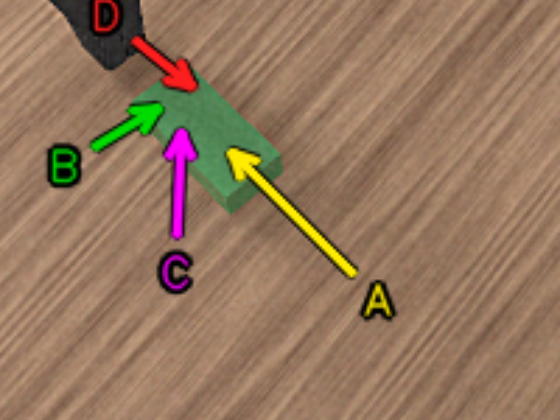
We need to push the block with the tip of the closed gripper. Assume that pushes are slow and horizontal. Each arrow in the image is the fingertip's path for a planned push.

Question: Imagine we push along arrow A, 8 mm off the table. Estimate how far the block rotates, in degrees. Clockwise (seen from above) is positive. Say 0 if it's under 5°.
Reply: 0
